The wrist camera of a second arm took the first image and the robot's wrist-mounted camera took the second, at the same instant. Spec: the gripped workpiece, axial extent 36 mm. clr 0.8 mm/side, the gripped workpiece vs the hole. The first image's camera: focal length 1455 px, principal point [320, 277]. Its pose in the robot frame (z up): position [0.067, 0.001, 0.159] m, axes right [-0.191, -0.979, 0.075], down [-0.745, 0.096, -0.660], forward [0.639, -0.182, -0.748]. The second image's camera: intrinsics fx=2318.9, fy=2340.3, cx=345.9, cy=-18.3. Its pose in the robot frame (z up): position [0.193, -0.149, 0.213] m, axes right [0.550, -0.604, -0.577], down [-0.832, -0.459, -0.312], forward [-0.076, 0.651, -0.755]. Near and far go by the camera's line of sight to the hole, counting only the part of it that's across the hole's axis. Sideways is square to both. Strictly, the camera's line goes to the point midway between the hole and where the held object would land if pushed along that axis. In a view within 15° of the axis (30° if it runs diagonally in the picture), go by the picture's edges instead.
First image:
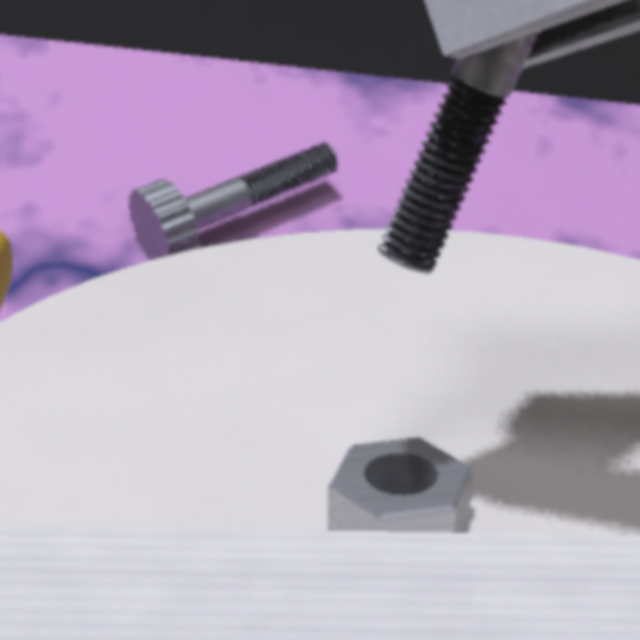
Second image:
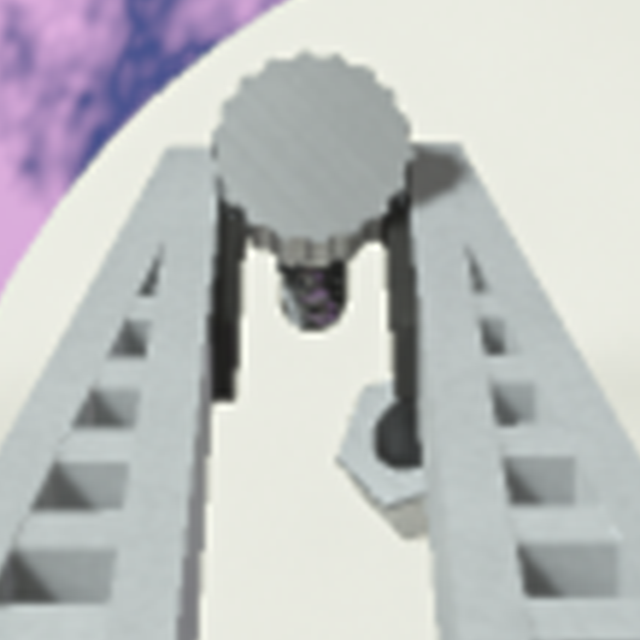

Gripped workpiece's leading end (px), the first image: [404, 260]
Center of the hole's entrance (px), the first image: [400, 473]
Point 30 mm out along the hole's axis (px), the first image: [408, 206]
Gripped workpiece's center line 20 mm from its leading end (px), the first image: [489, 63]
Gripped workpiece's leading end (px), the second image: [313, 300]
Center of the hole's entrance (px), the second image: [410, 433]
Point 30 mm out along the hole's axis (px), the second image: [297, 266]
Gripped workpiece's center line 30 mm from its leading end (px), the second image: [312, 175]
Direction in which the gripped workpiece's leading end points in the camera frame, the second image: [-0.01, 0.43, 0.90]
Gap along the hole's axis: 25 mm
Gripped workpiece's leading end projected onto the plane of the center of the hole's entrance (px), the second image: [404, 434]
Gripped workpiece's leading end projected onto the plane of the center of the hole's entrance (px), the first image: [398, 476]

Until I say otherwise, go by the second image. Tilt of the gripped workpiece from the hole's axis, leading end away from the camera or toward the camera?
Away

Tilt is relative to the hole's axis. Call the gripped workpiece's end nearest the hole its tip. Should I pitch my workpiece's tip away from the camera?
No.

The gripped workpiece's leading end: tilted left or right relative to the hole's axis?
Left

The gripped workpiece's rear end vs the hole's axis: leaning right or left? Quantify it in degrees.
Right, 10°

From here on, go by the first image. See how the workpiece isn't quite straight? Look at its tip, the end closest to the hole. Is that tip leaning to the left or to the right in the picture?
Left
